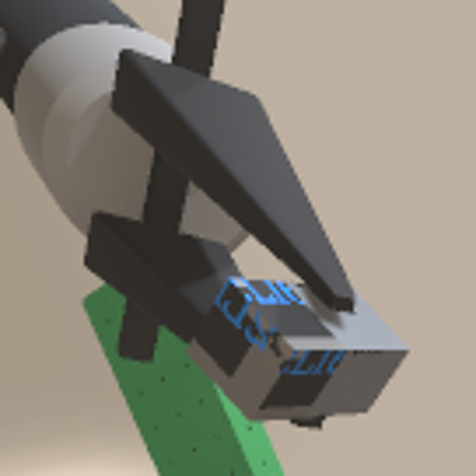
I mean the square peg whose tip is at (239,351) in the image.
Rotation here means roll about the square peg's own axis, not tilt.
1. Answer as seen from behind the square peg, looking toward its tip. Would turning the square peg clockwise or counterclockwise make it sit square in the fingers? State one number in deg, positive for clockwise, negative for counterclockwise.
+18

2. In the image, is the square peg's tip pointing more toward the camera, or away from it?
Toward

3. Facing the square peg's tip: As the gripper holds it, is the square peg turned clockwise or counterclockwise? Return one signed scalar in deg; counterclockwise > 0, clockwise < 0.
-18
